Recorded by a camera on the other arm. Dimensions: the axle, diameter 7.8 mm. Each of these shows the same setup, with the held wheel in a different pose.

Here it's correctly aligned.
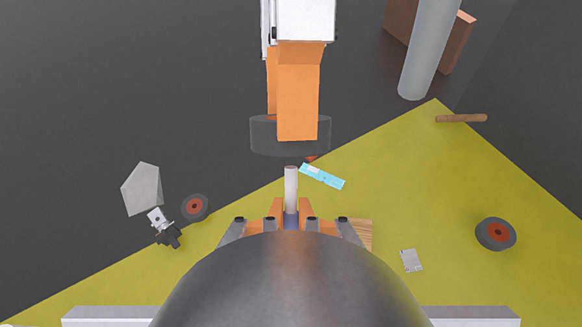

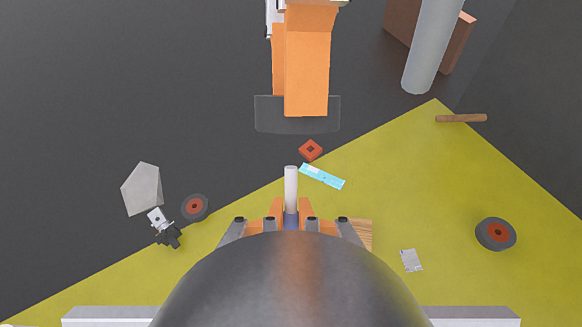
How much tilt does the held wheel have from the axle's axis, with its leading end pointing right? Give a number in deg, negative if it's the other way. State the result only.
0
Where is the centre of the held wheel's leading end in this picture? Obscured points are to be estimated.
[297, 129]
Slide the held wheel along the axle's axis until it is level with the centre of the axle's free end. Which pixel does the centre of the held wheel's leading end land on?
[297, 170]

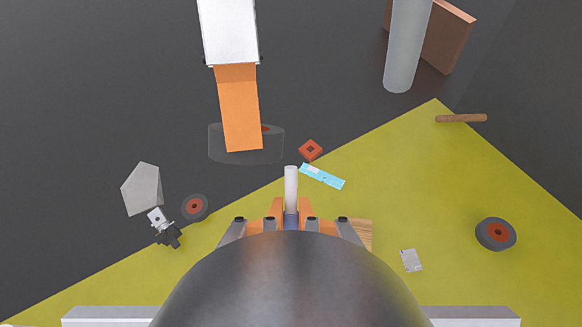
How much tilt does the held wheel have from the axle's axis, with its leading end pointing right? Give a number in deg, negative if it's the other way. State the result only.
-5
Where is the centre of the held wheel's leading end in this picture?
[245, 155]
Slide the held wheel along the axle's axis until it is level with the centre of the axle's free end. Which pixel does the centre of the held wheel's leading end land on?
[246, 162]

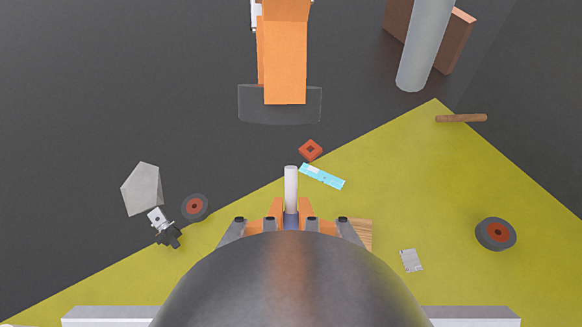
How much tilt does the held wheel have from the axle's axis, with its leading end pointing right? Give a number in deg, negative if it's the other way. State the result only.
-2
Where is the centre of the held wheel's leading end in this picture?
[279, 118]
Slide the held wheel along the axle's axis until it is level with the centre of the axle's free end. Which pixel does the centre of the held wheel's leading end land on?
[280, 167]

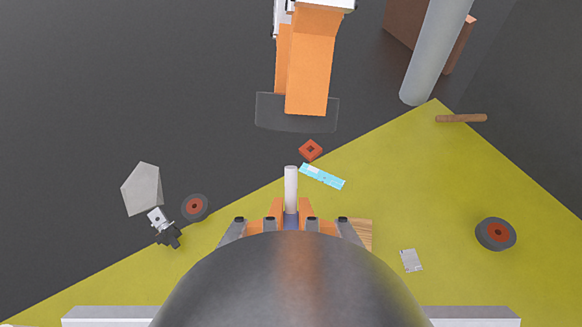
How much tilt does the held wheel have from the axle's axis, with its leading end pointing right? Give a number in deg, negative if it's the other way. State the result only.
-5
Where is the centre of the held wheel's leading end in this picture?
[295, 127]
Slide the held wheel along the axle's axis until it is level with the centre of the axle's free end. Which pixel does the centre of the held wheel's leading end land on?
[295, 167]

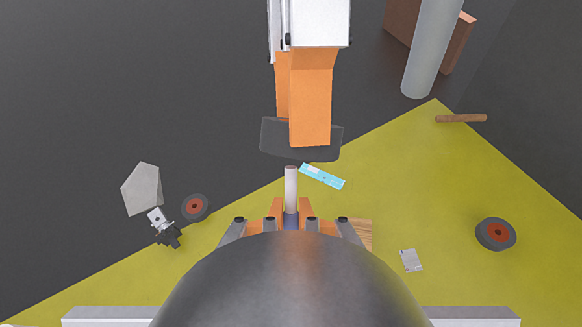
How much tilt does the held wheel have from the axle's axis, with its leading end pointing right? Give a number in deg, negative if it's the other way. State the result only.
-7
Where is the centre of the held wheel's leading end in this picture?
[298, 153]
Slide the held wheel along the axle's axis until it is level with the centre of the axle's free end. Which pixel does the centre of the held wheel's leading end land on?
[298, 168]

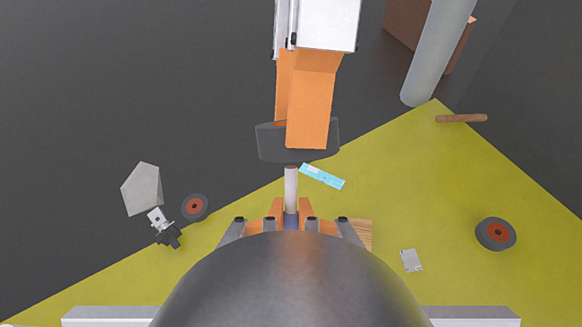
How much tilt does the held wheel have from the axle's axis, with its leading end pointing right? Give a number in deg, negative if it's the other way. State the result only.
6
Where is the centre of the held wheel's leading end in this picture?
[299, 153]
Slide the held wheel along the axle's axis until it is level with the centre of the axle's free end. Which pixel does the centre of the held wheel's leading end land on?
[299, 169]

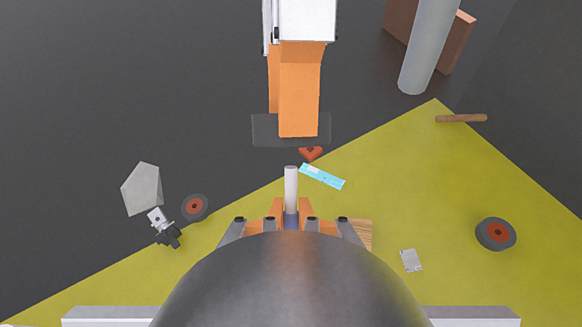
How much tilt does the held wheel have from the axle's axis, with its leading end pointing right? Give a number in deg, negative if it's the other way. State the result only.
1
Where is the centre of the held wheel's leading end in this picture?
[291, 144]
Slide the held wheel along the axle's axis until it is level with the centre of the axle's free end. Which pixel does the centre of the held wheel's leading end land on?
[292, 165]
